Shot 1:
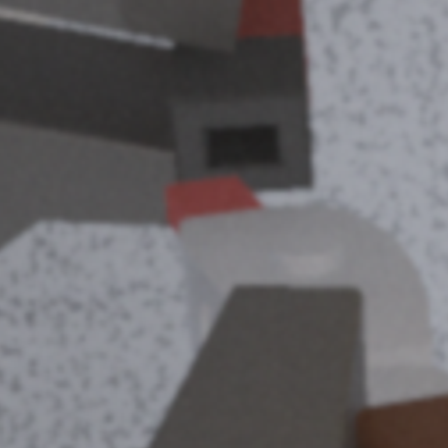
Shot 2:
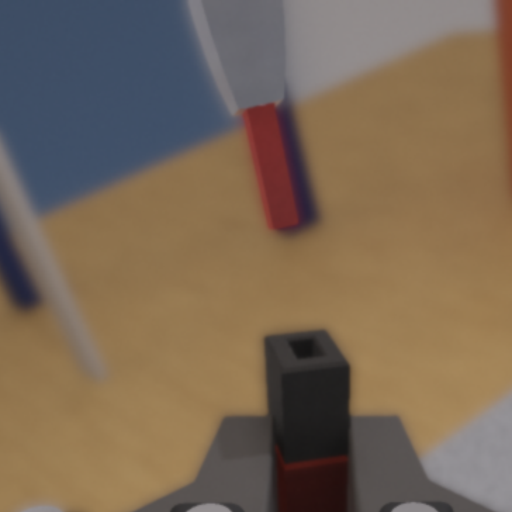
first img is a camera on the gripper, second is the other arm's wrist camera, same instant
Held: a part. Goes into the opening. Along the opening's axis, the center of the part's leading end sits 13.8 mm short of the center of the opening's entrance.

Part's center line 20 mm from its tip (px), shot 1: (282, 291)
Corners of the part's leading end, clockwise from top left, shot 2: (267, 230), (292, 224), (300, 224), (273, 230)
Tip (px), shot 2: (283, 227)
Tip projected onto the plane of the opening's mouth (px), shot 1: (206, 116)
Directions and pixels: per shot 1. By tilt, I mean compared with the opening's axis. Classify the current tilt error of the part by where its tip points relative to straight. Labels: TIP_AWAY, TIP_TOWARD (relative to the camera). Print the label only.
TIP_AWAY
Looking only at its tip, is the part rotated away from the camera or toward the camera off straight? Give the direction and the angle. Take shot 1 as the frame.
Away from the camera, 10°
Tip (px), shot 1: (201, 199)
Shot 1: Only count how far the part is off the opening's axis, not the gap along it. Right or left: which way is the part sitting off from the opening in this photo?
left
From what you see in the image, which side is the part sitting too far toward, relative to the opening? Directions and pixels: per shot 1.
The left
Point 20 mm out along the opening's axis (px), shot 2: (301, 153)
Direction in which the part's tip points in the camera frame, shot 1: [-0.37, -0.41, 0.84]
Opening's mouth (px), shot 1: (241, 147)
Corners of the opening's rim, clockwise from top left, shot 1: (203, 129), (276, 125), (279, 164), (207, 168)
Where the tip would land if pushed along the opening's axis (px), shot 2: (287, 357)
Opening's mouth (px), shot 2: (305, 346)
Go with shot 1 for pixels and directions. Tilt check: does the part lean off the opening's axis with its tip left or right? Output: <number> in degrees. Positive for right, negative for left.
-15
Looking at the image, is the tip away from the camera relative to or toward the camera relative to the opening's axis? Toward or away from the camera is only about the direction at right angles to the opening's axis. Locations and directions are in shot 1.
Toward
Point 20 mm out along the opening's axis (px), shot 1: (238, 273)
